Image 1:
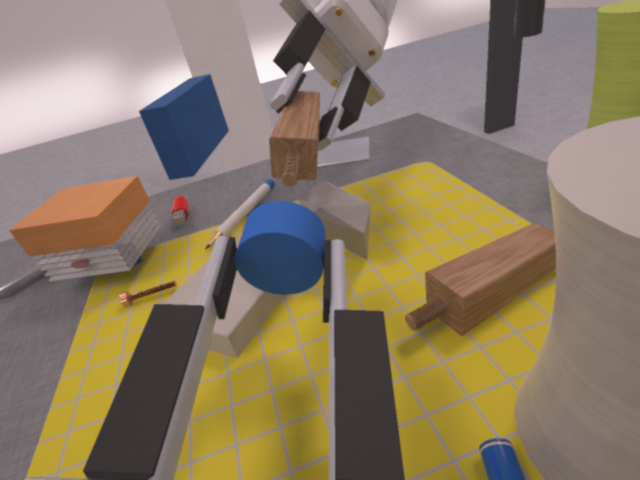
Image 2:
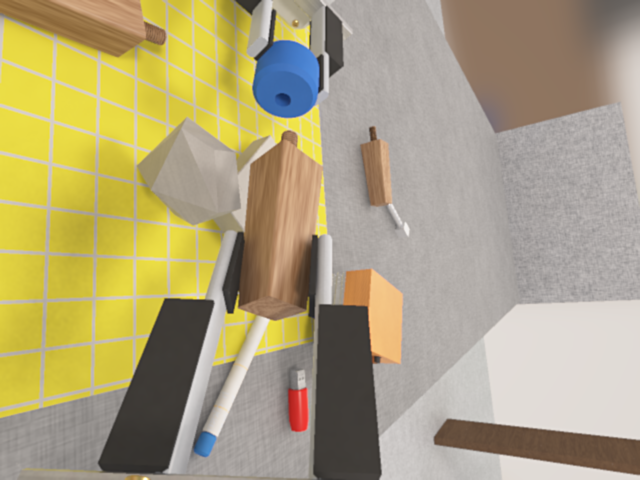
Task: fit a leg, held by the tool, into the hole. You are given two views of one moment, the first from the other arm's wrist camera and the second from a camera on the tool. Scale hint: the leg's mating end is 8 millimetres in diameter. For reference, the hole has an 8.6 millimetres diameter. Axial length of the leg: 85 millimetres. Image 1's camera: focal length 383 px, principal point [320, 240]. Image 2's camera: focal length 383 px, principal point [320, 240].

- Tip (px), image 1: [289, 180]
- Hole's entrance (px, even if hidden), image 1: [283, 234]
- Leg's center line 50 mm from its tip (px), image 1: [299, 131]
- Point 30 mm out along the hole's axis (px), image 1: [291, 193]
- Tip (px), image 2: [289, 135]
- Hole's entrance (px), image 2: [282, 99]
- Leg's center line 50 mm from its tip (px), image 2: [280, 226]
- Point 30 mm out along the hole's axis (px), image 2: [277, 142]
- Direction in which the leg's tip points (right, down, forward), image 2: [0.03, -0.86, 0.51]
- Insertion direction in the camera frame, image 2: [0.03, -0.86, 0.51]
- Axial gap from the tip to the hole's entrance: 29.9 mm
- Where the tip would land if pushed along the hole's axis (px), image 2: [294, 93]
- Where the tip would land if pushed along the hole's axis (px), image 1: [280, 220]
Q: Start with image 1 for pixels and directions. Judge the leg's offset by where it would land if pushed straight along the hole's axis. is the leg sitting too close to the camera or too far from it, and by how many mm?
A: too close to the camera, 7.0 mm
